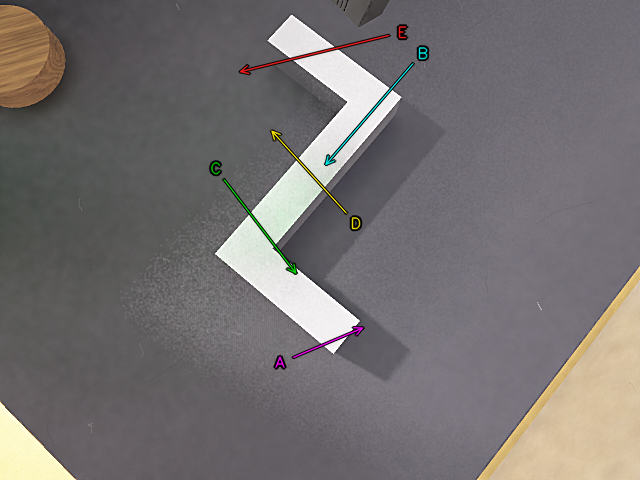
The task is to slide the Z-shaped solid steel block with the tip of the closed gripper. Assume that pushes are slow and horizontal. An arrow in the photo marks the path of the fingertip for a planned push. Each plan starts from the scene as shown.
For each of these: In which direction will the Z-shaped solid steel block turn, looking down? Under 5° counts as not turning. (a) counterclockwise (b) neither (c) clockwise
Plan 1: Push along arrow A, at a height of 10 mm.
a
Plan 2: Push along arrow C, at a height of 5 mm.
a
